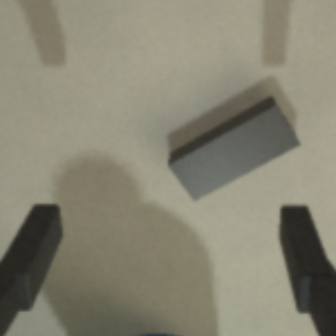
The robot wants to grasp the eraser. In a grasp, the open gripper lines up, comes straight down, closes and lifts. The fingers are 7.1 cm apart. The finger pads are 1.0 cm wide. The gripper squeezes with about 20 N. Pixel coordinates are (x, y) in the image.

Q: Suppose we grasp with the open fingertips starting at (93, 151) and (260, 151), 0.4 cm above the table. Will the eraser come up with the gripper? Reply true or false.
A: false
